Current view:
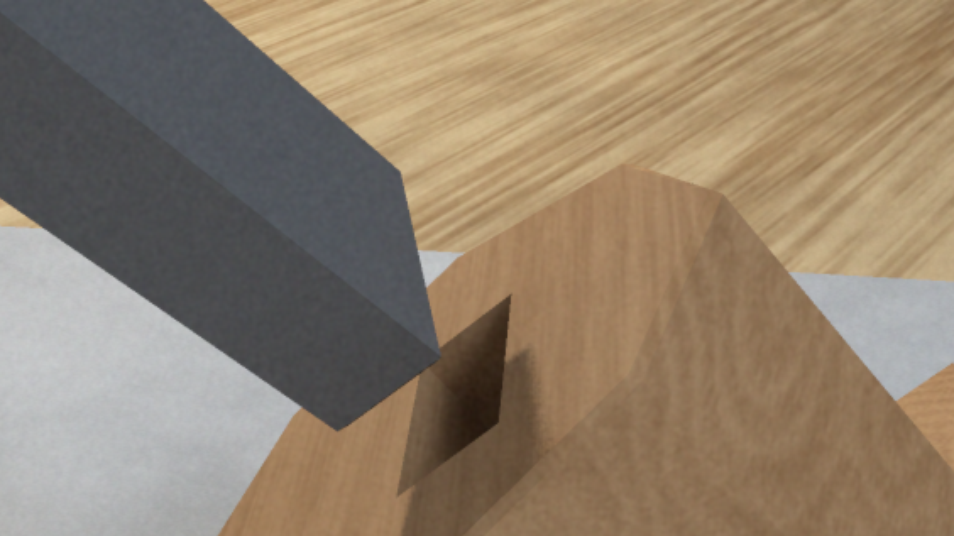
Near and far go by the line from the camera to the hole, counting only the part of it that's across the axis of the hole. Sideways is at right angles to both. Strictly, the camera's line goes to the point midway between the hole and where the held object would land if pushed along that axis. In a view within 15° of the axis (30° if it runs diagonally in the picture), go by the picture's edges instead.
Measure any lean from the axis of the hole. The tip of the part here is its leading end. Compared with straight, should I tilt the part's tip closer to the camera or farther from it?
Closer to the camera.

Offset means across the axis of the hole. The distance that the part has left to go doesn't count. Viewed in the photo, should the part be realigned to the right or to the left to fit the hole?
Left

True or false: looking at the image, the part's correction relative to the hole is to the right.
False

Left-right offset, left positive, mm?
-0.7 mm

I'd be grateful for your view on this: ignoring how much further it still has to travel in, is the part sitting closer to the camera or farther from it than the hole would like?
closer

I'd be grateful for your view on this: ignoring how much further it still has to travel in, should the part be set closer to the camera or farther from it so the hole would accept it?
farther

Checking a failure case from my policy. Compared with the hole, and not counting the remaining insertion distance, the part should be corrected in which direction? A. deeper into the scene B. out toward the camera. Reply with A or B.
A

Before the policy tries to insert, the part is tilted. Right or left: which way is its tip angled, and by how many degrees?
Right, 6 degrees
